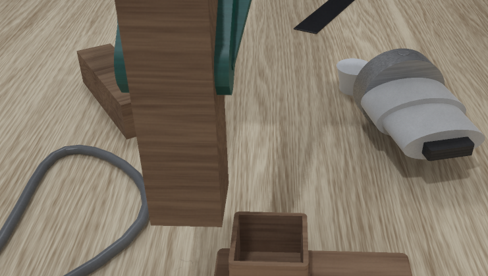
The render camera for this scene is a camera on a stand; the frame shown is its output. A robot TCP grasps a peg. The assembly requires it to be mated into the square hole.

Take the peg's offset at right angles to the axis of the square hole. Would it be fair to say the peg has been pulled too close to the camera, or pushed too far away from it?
pushed

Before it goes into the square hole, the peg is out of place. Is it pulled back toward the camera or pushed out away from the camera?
Pushed out

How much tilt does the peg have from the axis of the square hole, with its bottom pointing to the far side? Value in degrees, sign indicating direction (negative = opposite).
-0.3

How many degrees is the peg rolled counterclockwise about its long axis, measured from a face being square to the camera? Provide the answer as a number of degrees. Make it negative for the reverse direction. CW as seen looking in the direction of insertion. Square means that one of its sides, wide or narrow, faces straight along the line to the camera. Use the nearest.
-12.1

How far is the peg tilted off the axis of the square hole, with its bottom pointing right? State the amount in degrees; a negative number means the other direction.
0.2
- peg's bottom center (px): [191, 203]
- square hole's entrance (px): [269, 237]
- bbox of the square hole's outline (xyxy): [233, 214, 303, 262]
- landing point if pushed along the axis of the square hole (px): [194, 232]
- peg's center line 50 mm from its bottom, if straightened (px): [179, 83]
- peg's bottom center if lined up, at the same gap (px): [269, 207]
